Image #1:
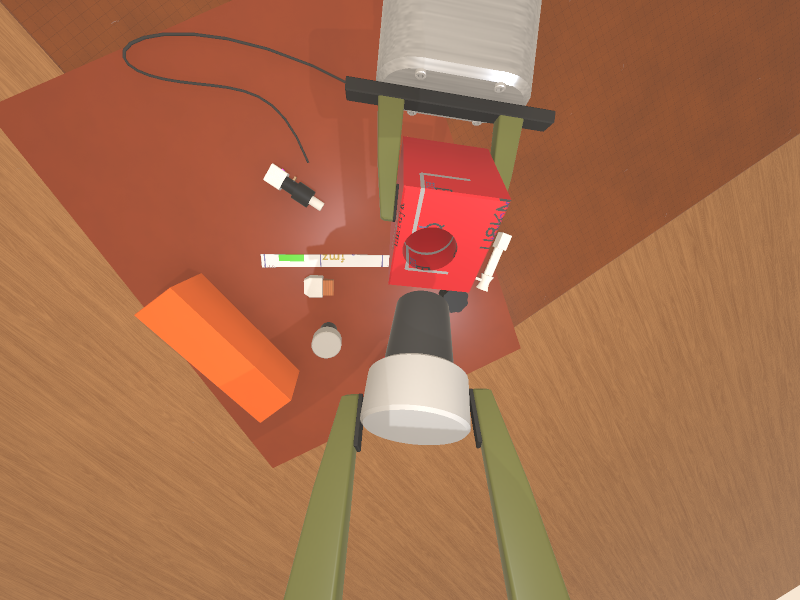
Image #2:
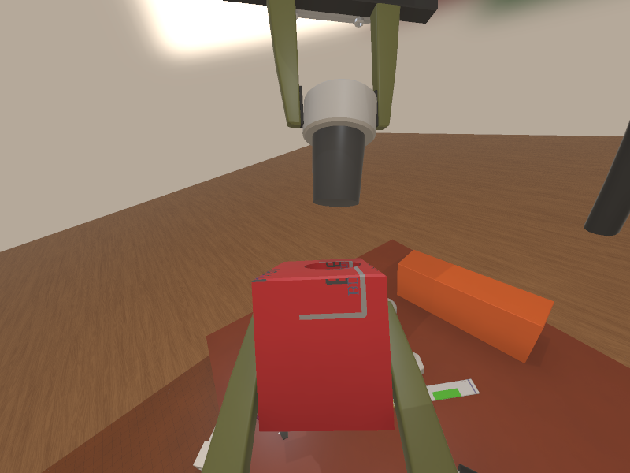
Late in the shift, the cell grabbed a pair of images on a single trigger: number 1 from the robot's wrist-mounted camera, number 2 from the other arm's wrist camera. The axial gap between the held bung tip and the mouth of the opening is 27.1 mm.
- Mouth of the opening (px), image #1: (429, 250)
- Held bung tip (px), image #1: (422, 308)
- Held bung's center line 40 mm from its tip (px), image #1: (415, 407)
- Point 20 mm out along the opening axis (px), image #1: (432, 282)
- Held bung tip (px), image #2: (335, 203)
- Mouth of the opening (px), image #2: (332, 265)
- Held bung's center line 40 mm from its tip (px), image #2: (339, 116)
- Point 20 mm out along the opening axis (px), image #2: (330, 217)
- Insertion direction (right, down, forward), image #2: [0.05, 1.00, 0.00]
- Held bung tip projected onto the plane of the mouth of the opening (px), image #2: (338, 262)
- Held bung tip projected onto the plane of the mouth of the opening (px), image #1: (419, 262)
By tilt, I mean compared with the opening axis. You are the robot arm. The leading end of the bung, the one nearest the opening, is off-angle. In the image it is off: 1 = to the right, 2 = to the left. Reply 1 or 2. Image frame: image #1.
1
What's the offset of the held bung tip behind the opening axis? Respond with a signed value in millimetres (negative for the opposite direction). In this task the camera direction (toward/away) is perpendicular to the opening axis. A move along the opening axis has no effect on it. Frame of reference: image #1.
7
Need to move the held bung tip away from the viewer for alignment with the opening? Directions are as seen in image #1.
No
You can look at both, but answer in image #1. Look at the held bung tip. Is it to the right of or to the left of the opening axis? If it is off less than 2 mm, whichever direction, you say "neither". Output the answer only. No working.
Left
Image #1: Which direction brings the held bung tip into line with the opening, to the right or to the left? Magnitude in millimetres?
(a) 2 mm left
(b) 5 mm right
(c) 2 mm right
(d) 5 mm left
b
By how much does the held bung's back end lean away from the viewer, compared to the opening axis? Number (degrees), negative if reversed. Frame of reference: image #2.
2
